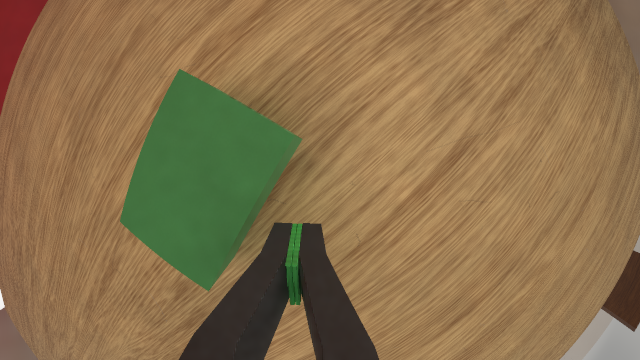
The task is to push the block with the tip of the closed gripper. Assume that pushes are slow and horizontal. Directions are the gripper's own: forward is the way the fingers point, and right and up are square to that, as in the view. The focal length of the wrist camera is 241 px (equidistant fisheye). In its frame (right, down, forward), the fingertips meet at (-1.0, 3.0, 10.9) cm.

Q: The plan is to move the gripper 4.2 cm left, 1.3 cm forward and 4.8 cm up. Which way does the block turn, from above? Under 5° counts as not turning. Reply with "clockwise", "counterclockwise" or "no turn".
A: counterclockwise

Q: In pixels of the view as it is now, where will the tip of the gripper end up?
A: (209, 136)

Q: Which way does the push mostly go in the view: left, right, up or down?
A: up
